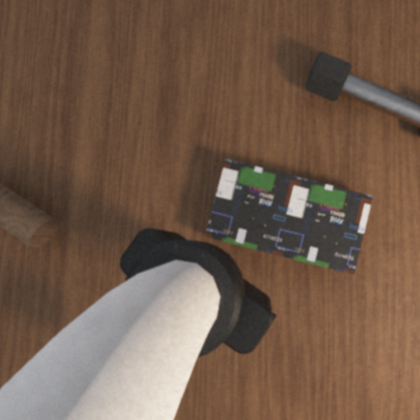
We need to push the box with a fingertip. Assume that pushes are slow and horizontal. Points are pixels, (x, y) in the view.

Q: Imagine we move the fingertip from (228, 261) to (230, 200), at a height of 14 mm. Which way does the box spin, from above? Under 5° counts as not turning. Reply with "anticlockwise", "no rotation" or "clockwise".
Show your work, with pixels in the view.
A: In the view, it goes mostly up.
The center of mass is at (287, 217).
The push's line passes left of the center of mass.
Pushing up, left of the center of mass, turns it clockwise.
Answer: clockwise
